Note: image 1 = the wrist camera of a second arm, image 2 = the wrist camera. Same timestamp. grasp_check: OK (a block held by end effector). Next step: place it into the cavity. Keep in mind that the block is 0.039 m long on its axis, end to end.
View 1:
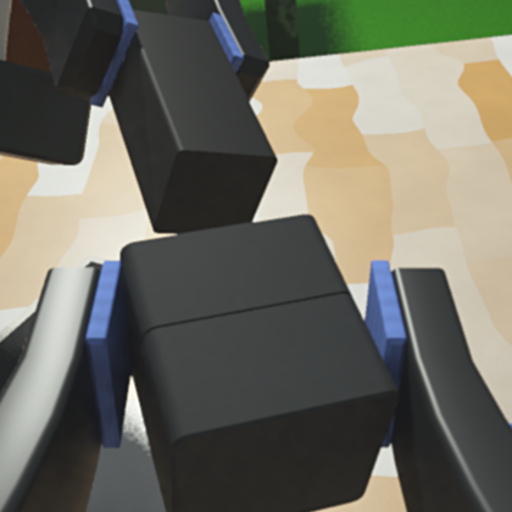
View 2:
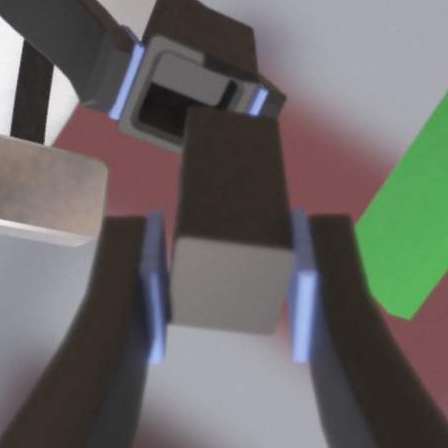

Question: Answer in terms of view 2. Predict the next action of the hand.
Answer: Twist the block 15° clockwise, as seen from its tail end. Move the block 9 mm left and 3 mm away from the camera. Then slide it straight in.
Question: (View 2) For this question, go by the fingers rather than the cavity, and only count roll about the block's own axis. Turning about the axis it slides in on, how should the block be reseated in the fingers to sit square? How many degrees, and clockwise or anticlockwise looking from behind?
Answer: 10 degrees anticlockwise
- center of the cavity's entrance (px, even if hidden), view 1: (216, 292)
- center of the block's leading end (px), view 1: (214, 195)
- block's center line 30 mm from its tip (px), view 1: (169, 85)
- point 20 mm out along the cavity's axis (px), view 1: (181, 192)
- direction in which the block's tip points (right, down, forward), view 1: [0.29, 0.74, -0.60]
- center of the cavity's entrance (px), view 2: (186, 105)
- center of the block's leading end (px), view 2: (227, 151)
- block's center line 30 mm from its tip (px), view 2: (228, 249)
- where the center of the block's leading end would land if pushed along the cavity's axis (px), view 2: (225, 92)
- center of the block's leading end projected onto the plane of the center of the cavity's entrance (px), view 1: (260, 313)
